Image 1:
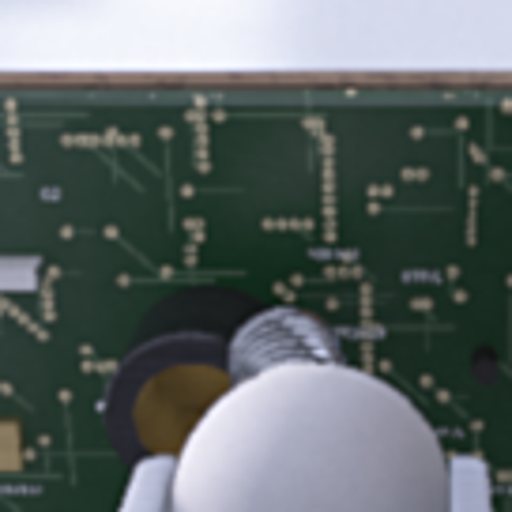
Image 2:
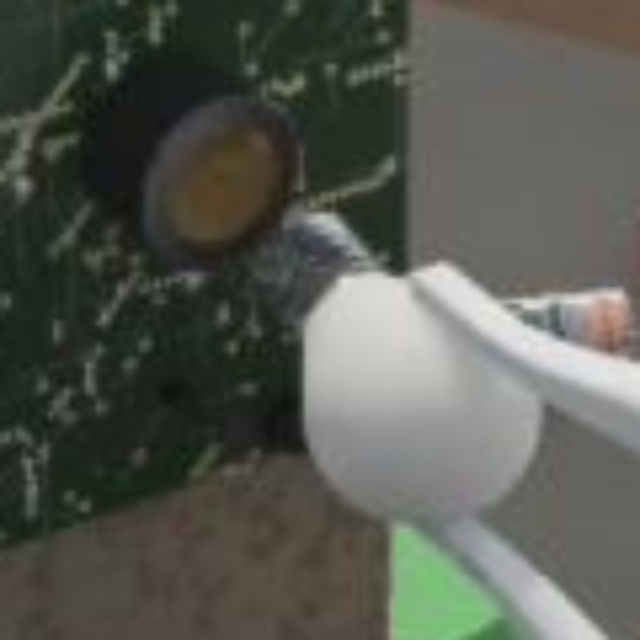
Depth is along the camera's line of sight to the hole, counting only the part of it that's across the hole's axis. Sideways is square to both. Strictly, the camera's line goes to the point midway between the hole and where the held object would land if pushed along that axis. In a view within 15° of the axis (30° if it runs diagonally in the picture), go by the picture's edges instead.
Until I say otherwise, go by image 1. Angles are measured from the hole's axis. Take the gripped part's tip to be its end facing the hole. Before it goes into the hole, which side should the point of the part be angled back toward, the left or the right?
It should be angled back toward the right.
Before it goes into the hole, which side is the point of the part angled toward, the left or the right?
It's angled toward the left.
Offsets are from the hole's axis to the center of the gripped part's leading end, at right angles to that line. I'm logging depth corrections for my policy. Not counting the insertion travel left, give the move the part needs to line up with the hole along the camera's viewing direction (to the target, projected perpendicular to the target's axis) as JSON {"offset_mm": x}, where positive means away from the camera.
{"offset_mm": 12.9}
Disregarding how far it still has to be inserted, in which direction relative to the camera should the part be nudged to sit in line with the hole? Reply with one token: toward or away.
away
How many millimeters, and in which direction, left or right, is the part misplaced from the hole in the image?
8.6 mm, right
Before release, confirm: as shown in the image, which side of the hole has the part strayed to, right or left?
Right
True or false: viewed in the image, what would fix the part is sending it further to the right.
False
